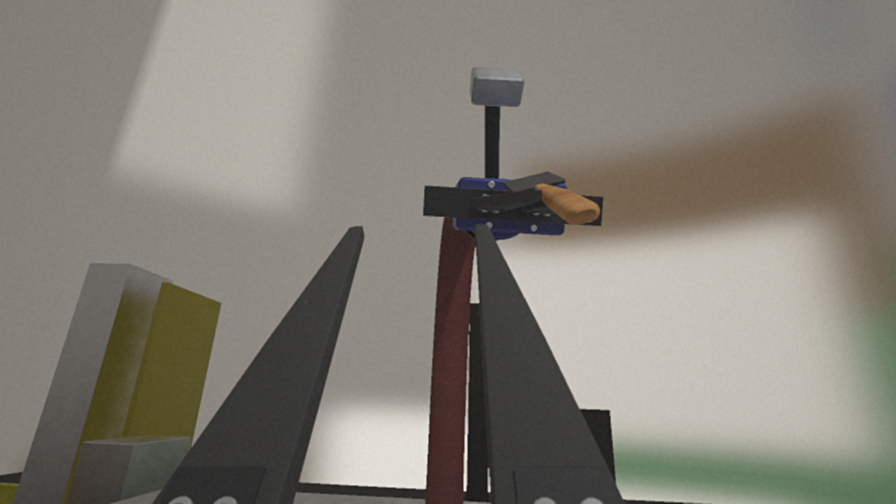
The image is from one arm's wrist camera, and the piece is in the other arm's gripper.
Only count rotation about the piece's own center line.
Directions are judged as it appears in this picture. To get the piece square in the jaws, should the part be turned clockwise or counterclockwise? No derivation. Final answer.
Clockwise

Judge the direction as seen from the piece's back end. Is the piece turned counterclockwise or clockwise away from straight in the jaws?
Clockwise

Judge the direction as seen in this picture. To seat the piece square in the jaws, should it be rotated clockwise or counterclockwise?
Clockwise
